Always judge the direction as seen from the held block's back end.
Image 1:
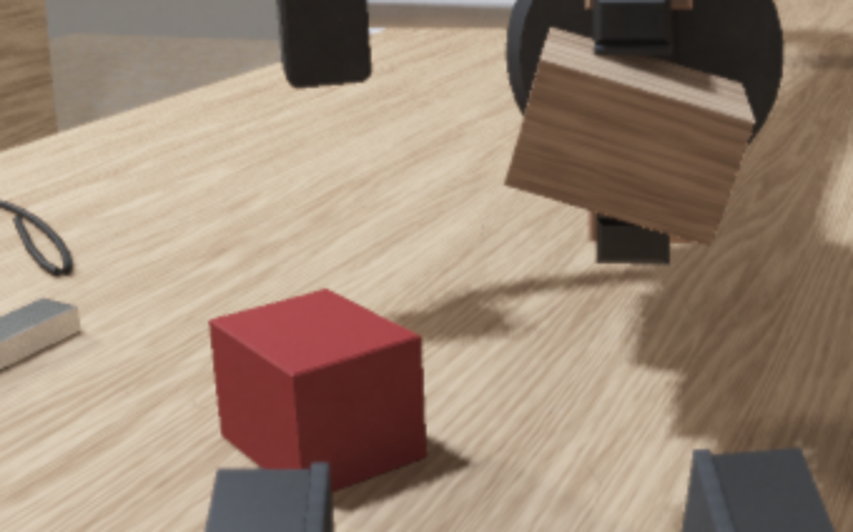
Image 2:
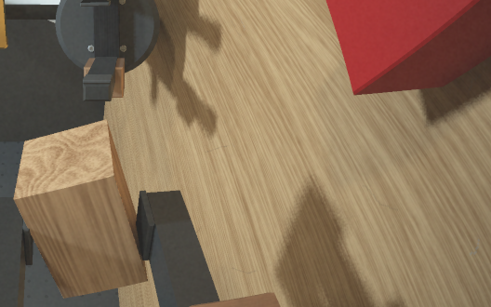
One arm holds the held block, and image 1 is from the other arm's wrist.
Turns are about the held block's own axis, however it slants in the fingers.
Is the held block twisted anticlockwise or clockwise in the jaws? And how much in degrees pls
17° anticlockwise
